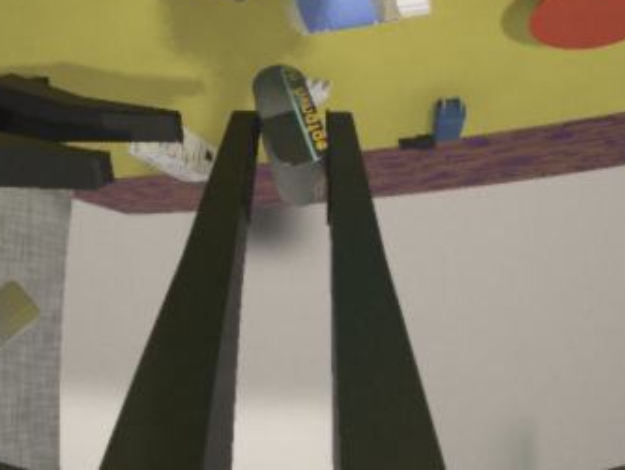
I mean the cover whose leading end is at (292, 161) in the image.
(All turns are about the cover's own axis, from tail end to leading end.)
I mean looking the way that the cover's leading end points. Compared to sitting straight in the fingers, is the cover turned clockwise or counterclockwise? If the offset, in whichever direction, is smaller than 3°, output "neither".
Counterclockwise
